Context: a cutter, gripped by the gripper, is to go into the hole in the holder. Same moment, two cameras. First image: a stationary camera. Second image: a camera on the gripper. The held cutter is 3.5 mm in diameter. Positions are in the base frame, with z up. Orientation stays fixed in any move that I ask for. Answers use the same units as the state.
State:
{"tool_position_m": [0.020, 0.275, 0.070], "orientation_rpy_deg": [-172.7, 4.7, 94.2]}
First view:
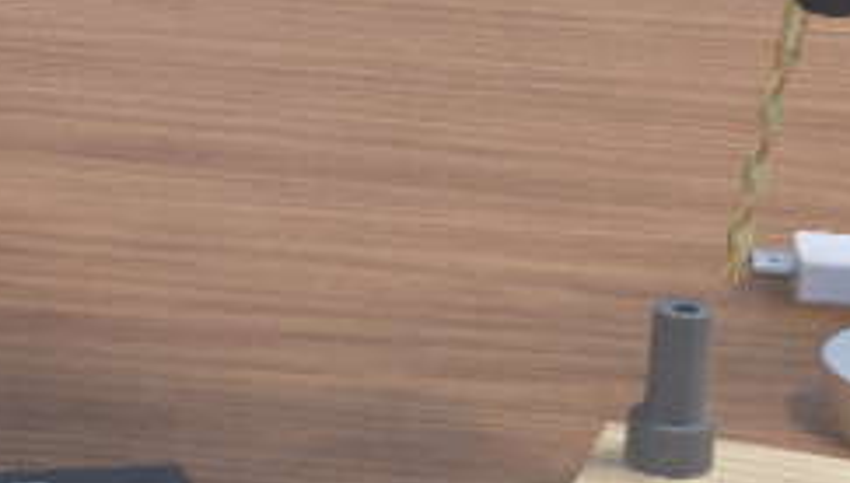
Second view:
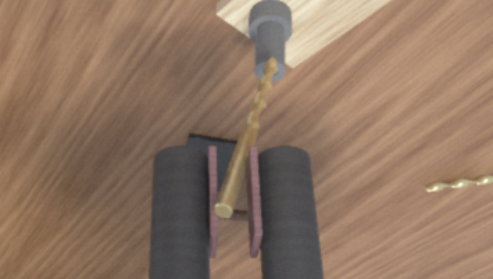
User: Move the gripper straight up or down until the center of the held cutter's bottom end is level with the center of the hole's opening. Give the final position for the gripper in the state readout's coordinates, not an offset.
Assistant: [0.020, 0.275, 0.067]

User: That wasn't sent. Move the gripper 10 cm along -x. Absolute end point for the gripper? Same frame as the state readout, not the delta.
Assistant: [-0.080, 0.275, 0.070]

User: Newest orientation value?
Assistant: [-172.7, 4.7, 94.2]
